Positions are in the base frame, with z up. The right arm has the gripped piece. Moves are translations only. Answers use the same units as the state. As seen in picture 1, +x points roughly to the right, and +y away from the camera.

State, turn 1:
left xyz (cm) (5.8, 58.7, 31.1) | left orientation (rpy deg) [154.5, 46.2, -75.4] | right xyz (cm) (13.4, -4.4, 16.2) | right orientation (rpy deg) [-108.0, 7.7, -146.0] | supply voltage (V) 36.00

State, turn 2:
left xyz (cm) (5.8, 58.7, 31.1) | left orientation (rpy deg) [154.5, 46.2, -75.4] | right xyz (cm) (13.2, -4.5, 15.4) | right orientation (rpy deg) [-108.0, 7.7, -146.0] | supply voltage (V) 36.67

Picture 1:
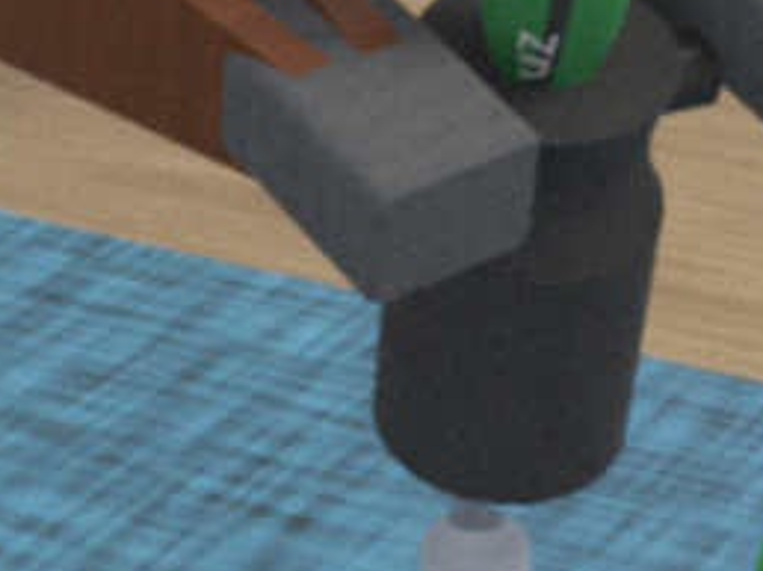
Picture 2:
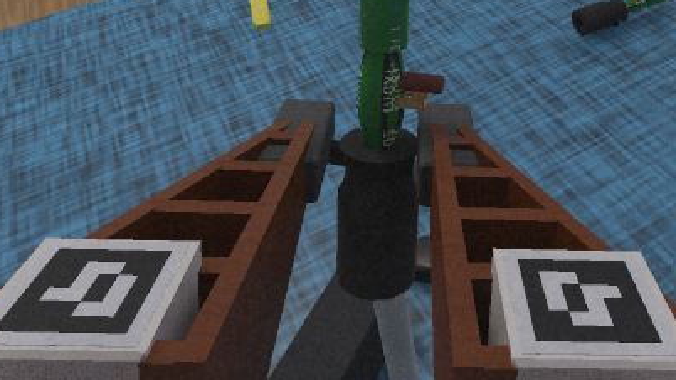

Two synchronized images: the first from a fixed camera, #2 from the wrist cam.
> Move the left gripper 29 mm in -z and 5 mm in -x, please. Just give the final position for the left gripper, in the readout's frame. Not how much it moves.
(5.3, 58.7, 28.2)

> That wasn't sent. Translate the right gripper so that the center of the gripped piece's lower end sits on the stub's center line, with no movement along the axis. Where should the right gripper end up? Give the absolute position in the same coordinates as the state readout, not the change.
(13.1, -4.6, 15.4)
